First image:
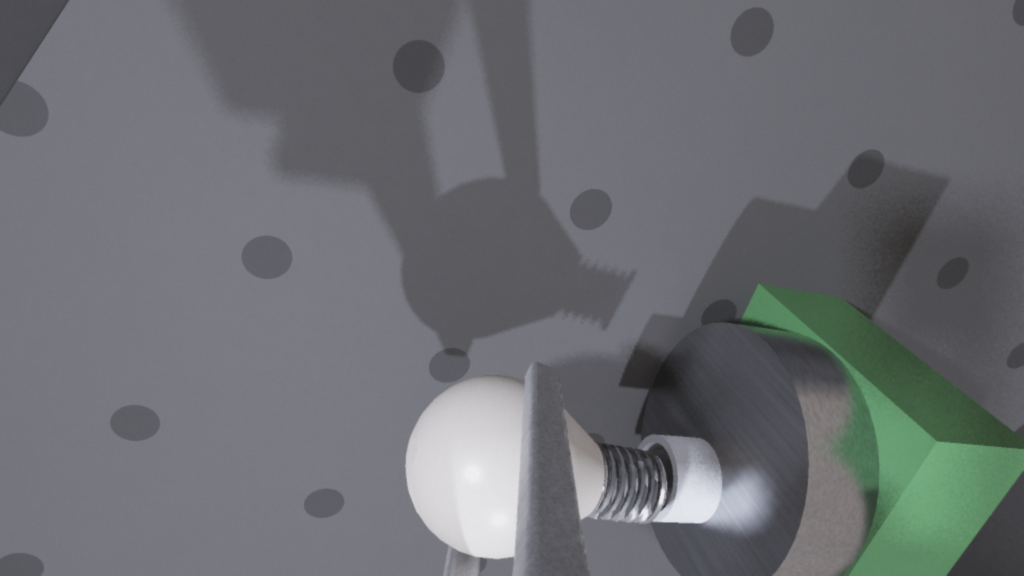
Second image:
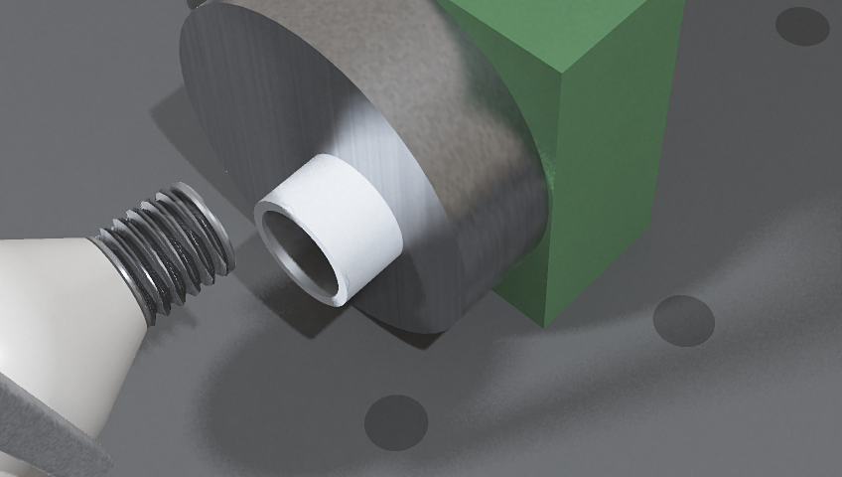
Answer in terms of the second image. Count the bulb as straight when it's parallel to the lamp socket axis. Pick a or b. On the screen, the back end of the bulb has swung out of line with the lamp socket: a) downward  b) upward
b
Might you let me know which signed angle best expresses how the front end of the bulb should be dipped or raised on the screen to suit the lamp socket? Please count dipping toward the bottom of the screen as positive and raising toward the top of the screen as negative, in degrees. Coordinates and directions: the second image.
-5°
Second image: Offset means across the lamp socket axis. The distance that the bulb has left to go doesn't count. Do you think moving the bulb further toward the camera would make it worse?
Yes
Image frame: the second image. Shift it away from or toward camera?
Away
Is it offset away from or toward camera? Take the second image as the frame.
Toward
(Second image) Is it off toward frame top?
Yes
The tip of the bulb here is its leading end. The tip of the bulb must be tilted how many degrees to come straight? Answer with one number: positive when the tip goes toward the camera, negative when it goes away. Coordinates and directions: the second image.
-3°
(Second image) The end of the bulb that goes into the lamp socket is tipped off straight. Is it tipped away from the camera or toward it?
toward
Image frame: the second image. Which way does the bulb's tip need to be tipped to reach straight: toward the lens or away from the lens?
Away from the lens, by 3°.
